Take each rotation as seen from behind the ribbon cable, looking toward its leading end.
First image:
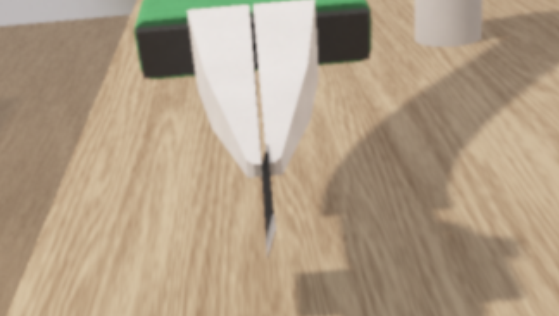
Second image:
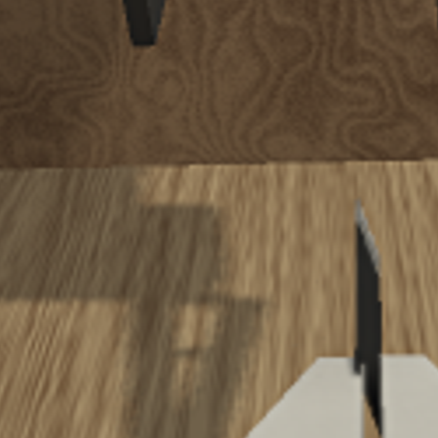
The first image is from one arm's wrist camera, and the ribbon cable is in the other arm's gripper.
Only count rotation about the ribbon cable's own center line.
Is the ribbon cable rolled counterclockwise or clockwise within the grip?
Counterclockwise
